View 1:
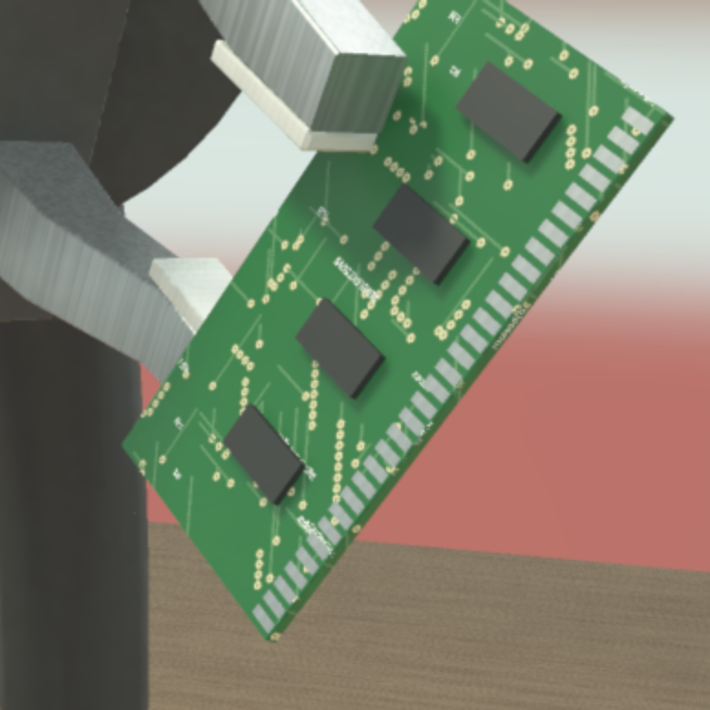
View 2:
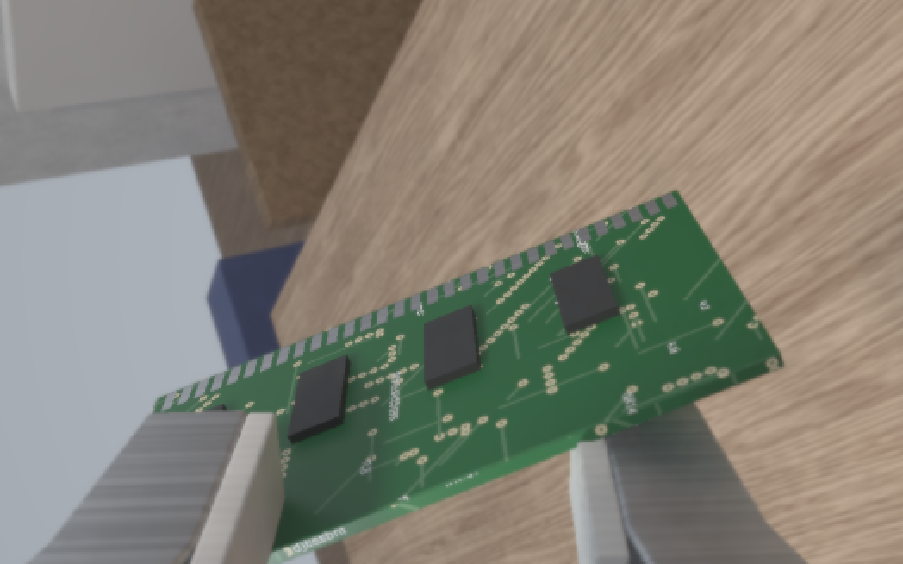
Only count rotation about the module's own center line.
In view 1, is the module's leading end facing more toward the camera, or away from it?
toward
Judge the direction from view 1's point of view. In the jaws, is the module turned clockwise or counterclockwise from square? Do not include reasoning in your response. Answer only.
clockwise
